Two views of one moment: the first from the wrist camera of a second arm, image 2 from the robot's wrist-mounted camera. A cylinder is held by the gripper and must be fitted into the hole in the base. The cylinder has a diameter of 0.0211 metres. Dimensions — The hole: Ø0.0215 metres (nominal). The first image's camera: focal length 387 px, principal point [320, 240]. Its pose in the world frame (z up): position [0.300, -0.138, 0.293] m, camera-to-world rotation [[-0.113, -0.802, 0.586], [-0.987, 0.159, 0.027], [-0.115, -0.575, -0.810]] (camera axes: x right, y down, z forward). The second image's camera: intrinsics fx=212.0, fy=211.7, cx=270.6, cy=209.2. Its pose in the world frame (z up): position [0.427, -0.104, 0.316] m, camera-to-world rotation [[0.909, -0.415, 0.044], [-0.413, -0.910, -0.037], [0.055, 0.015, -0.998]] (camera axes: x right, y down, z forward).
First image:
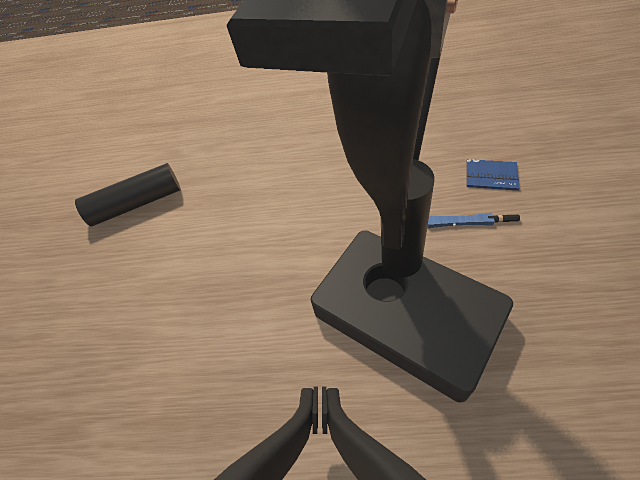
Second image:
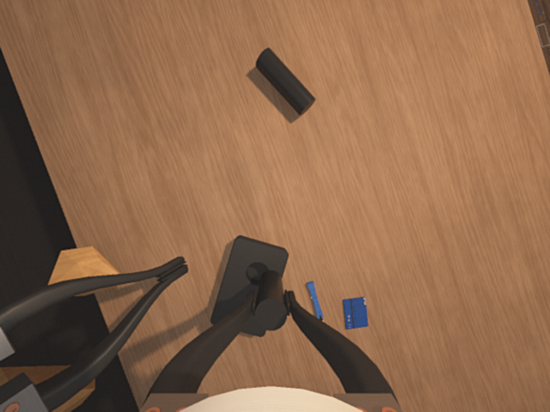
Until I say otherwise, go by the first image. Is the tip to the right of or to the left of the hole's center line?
Right
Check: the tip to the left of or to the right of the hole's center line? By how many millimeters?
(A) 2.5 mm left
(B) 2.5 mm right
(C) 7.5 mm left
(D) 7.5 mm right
D
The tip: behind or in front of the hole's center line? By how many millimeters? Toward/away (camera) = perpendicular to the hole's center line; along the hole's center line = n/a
12.2 mm behind
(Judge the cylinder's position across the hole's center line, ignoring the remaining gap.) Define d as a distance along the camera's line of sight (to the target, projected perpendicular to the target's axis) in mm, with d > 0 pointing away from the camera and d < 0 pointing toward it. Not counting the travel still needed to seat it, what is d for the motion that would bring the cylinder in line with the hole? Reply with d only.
-12.2
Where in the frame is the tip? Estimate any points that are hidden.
[401, 259]
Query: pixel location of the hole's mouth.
[385, 281]
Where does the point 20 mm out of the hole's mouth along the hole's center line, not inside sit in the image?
[386, 261]
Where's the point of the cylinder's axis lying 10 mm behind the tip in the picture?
[402, 249]
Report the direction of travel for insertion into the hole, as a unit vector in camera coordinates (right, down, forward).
[0.12, 0.58, 0.81]
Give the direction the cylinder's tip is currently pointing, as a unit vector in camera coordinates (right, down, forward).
[0.15, 0.53, 0.83]
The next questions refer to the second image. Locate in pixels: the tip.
[271, 281]
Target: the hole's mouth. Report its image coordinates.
[257, 274]
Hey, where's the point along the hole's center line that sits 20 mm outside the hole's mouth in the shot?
[257, 281]
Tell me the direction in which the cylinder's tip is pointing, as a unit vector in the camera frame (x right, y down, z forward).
[0.00, 0.00, 1.00]
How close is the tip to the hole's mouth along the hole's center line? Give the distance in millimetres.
3.6 mm
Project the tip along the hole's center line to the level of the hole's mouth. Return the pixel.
[270, 279]
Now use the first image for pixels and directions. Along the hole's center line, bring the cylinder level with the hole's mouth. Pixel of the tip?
[401, 263]
